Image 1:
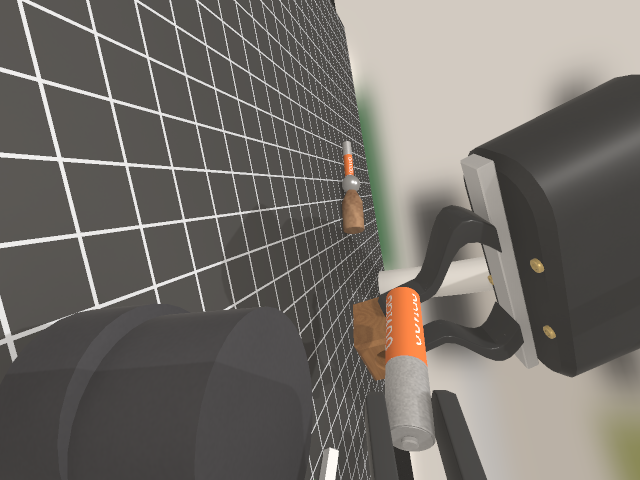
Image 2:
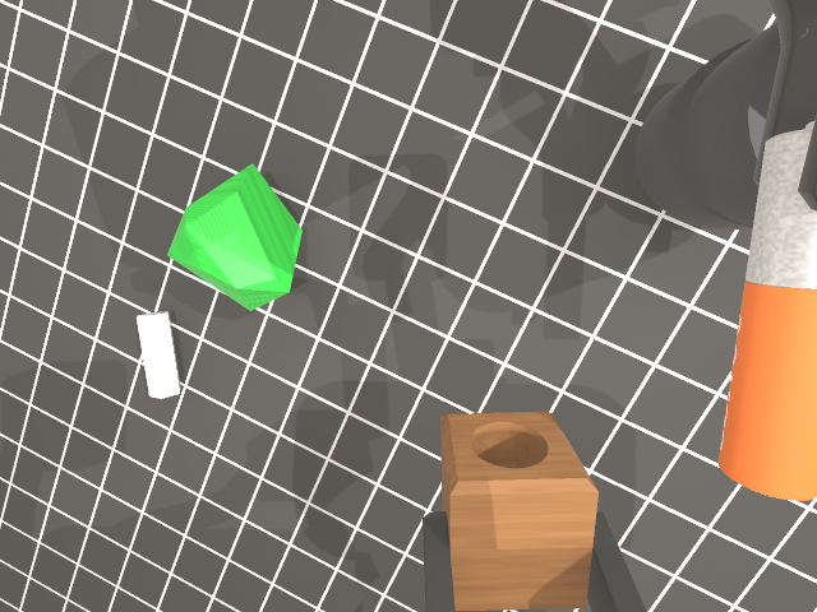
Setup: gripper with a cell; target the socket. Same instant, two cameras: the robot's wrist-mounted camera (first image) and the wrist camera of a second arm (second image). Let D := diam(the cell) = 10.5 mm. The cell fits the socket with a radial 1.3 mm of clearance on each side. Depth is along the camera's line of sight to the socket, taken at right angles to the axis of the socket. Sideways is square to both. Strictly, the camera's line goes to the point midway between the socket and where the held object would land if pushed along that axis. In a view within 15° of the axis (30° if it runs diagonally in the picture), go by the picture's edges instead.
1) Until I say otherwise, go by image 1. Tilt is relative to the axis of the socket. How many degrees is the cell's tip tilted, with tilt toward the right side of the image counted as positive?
6.1°

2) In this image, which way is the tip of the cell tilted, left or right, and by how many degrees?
Right, 6.1 degrees

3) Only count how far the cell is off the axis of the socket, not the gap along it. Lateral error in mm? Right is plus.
7 mm

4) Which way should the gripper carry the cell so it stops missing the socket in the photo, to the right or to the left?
It should carry it to the left.

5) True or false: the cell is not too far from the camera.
True
